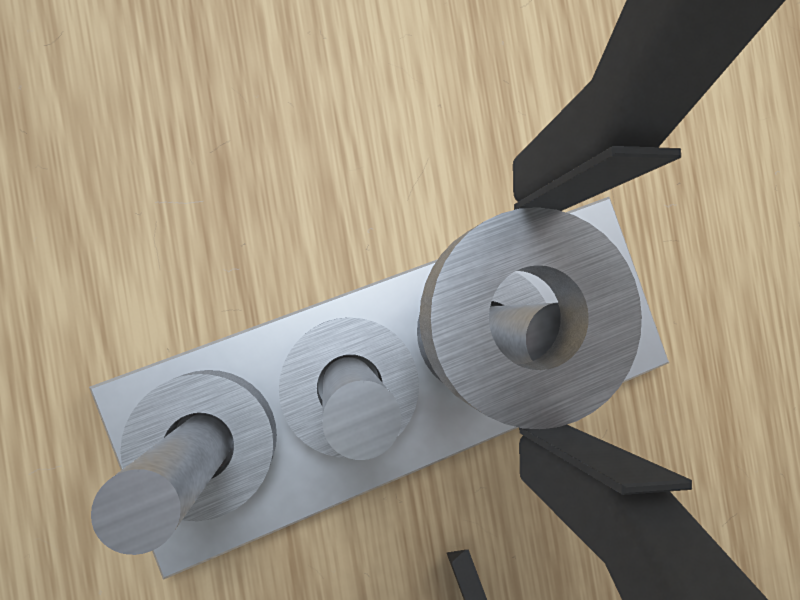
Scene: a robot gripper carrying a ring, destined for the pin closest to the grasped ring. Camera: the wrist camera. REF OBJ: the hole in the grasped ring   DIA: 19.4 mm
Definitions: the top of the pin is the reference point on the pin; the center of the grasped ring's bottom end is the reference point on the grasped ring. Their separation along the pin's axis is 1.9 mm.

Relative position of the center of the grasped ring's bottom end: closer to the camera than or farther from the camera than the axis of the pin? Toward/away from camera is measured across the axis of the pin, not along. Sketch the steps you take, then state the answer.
Leading end at [516, 317], pin at [561, 339]
Gap along the axis ≈ 1.9 mm
Pushed straight on, it lands at [513, 317]
Its miss has a component of 49.0 px closer to the camera
Scale that way ≈ 4.49 px/mm
Offset = 49.0 / 4.49 = 10.9 mm
So: closer
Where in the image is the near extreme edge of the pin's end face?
[525, 337]
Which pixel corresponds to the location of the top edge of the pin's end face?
[562, 302]
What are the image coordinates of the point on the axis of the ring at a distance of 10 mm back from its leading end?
[535, 317]
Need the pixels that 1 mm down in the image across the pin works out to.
4.7
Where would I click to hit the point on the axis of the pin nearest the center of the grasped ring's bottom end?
[565, 339]
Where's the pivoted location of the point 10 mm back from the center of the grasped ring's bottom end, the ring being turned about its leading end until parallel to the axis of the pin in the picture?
[535, 317]
